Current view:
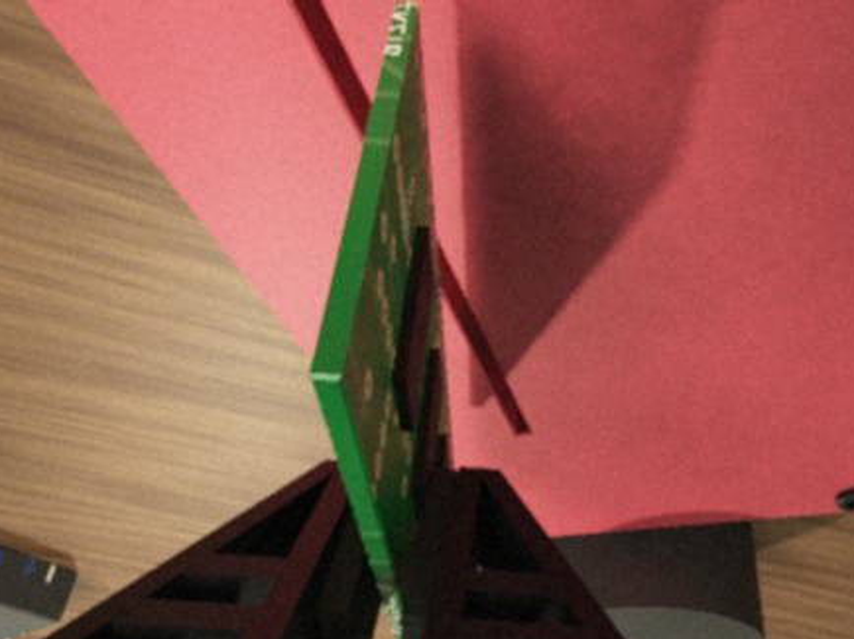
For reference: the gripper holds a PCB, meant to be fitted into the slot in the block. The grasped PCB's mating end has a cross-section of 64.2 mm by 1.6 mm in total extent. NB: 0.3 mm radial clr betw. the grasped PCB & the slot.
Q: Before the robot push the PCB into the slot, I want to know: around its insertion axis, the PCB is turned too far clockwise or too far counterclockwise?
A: Too far clockwise

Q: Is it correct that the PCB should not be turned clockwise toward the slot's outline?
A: Yes
